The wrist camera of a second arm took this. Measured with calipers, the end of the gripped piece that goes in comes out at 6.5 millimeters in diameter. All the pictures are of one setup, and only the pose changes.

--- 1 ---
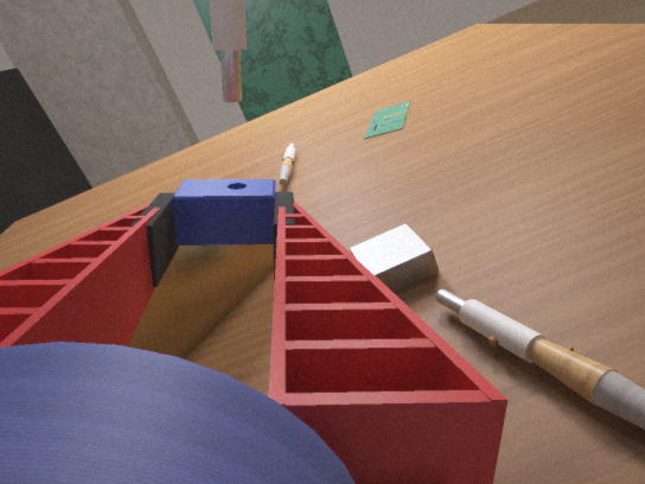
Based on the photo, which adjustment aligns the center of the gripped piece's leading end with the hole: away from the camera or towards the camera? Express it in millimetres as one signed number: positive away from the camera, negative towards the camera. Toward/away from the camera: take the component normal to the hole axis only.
0.0
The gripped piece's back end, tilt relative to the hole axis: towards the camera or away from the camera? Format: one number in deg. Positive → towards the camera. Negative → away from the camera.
0
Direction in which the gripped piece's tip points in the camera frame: [0.00, 0.93, 0.38]
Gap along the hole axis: 31.0 mm

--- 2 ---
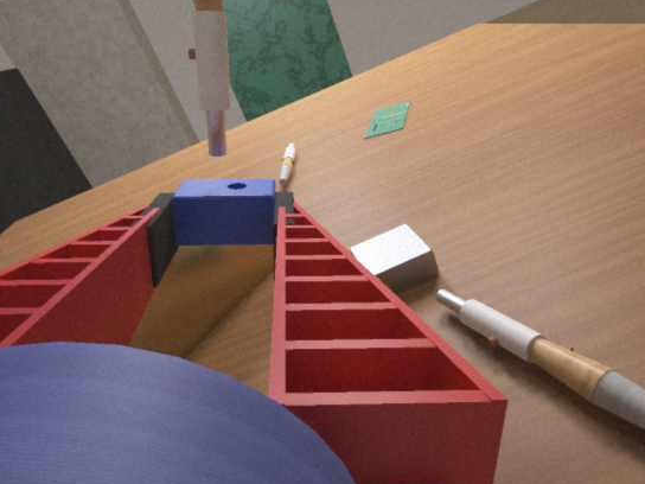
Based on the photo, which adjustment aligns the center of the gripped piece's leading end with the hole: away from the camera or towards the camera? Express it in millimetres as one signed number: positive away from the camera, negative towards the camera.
-5.0
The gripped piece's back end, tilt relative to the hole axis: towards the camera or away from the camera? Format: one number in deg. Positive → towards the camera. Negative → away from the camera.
-2
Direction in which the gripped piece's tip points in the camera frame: [0.00, 0.94, 0.34]
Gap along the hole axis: 10.8 mm

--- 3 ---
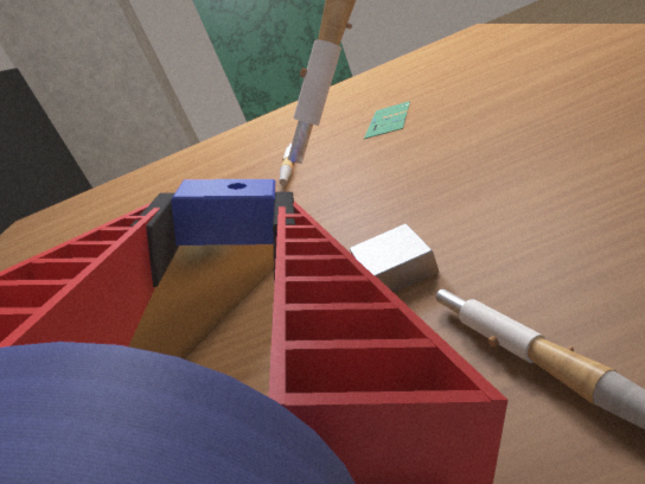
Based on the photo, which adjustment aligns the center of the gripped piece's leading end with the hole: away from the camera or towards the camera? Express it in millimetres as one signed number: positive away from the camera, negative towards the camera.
-22.7
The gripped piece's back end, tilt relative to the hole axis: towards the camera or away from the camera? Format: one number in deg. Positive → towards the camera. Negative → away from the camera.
-10
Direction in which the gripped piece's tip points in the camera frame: [-0.27, 0.94, 0.18]
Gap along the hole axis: 2.1 mm

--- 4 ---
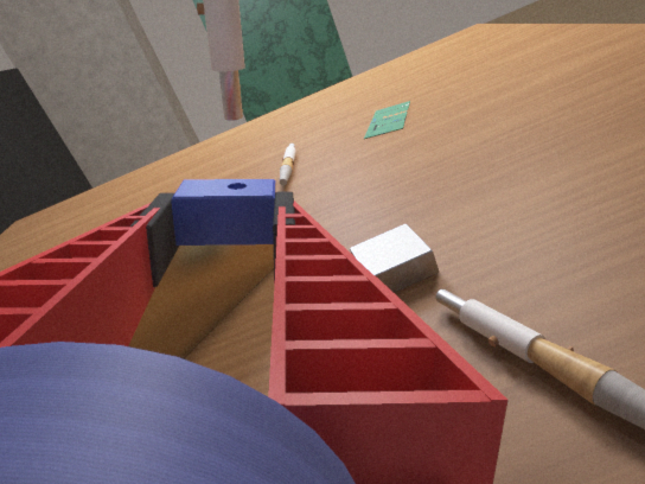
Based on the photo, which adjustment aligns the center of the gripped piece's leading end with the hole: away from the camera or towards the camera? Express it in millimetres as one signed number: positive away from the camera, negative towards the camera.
0.2
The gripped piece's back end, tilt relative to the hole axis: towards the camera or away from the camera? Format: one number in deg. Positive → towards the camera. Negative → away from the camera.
4
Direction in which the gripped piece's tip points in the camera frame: [0.05, 0.89, 0.45]
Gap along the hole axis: 25.2 mm

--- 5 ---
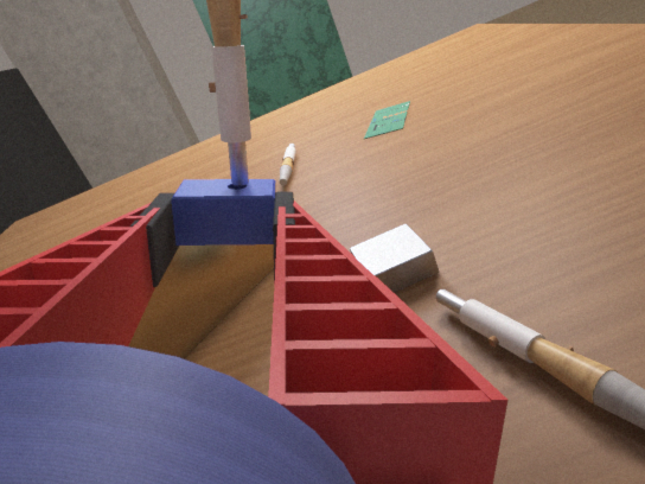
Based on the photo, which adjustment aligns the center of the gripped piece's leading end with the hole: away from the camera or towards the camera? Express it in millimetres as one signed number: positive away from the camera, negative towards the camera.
-2.4
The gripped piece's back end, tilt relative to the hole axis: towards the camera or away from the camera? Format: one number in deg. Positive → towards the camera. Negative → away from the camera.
-1
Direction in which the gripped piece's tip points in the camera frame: [0.04, 0.93, 0.37]
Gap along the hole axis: 0.3 mm

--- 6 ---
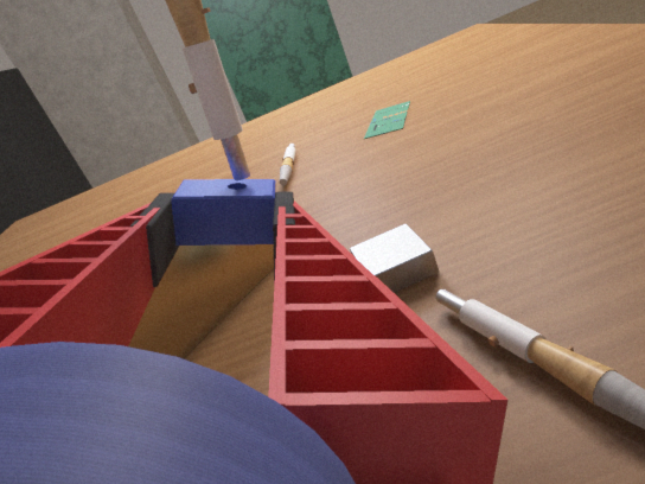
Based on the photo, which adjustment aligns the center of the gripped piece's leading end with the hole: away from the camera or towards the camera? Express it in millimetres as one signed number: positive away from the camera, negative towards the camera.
-1.9
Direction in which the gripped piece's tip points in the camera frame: [0.26, 0.89, 0.37]
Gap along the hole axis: 2.7 mm

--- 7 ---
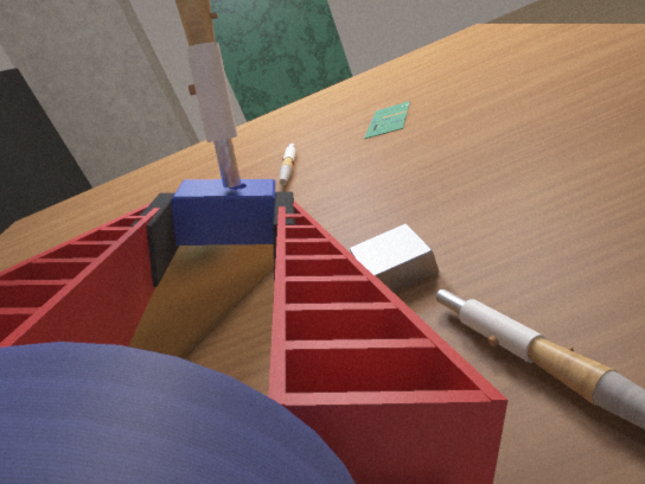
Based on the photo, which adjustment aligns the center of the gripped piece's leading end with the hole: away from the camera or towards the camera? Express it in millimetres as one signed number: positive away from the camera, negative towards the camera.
4.9
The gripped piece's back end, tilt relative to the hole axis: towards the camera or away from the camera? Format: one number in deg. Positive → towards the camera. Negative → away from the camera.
-13
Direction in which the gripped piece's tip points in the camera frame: [0.18, 0.97, 0.18]
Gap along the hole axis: 1.8 mm

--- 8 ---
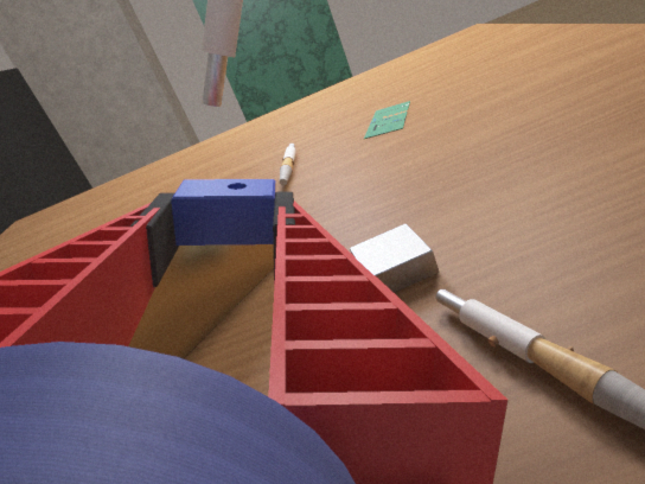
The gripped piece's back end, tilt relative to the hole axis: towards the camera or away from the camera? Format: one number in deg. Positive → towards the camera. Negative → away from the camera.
-2
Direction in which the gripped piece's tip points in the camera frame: [-0.19, 0.93, 0.31]
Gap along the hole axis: 29.8 mm
